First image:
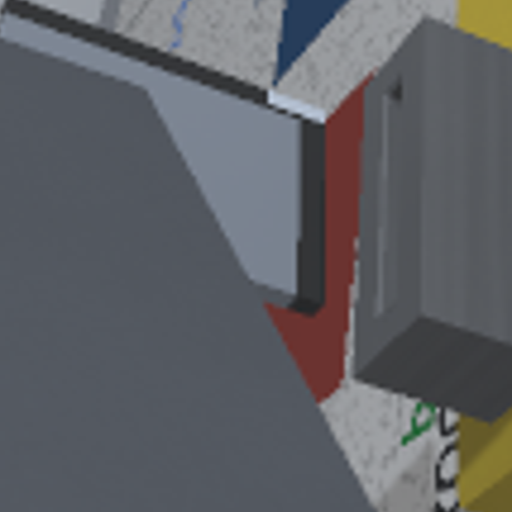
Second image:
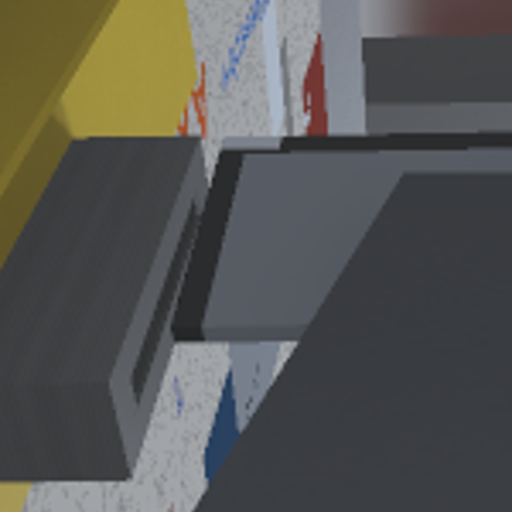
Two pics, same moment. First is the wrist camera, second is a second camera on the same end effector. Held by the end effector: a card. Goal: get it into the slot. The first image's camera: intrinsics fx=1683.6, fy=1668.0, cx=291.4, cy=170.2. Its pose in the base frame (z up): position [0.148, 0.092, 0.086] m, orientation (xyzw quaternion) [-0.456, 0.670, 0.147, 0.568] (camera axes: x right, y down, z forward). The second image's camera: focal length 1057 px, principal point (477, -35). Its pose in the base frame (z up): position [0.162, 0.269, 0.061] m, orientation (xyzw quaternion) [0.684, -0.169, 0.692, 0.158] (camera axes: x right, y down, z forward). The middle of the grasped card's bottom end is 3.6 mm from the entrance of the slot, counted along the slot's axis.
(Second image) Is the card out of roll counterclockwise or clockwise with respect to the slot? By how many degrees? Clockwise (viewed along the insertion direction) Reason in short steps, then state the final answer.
Across its leading end, its midline runs from (171, 335) to (223, 144)
Matched to the slot, that would run from (169, 326) to (225, 153)
So it's rolled about 6° counterclockwise
Answer: counterclockwise, 6°
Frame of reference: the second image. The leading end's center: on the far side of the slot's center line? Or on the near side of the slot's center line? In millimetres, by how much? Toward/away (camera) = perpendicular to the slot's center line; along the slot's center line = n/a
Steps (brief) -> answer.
The second image: leading end at (200, 230), slot at (170, 286)
The first image: leading end at (320, 209), slot at (389, 189)
Let g be the gap along the axis, d the offset away from the second image's camera, and s the offset downward in the second image
s ≈ -5.1 mm
In the second image it looks 2.4 mm out along the axis: 0.96 g + 0.27 d + 0.01 s = 2.4
In the first image it looks 3.9 mm across the axis (down is positive): -1.0 d = 3.9
Solving: g = 3.6 mm, d = -3.9 mm
Answer: near side, 3.9 mm
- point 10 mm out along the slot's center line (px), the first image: (288, 153)
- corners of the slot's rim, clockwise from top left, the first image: (400, 77), (394, 296), (378, 312), (385, 94)
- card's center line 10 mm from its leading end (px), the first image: (220, 174)
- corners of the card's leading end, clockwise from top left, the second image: (222, 137), (225, 152), (173, 343), (169, 327)
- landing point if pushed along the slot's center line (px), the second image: (162, 231)
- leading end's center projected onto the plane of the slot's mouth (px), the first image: (355, 221)
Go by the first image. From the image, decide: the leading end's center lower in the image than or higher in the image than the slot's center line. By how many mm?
lower, 3.8 mm
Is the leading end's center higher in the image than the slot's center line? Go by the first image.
no
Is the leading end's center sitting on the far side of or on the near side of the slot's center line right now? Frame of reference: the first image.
far side
